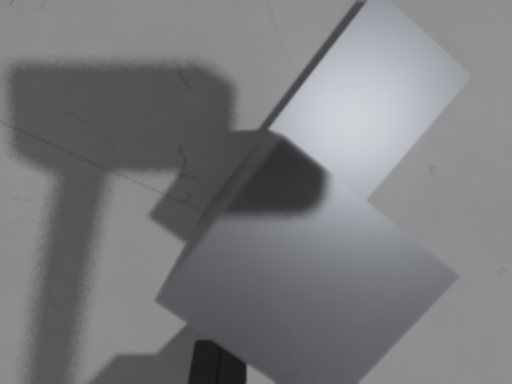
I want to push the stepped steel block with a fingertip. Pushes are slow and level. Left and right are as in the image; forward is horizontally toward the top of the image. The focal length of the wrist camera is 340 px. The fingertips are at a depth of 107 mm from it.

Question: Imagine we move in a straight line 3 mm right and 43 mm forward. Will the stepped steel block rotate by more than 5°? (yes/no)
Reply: yes
